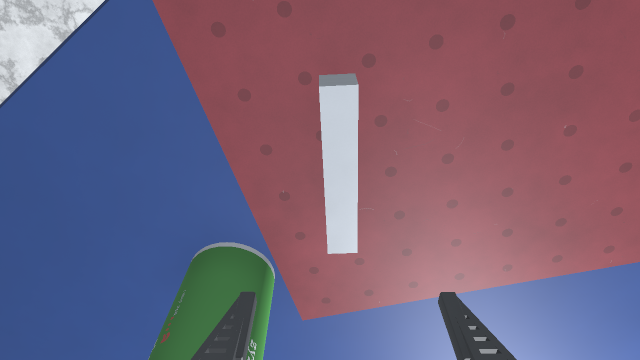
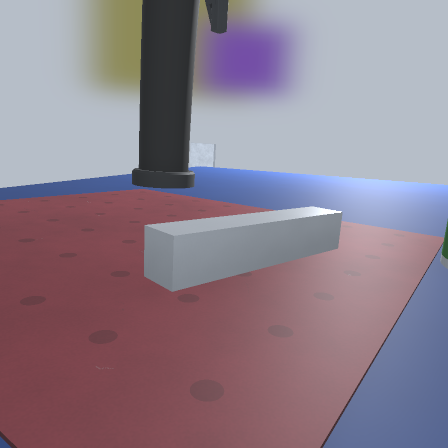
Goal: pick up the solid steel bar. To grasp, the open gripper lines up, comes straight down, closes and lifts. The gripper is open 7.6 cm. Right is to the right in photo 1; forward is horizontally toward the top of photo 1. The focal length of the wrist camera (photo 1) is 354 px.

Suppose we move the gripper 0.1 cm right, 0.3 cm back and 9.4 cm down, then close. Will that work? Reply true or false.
false
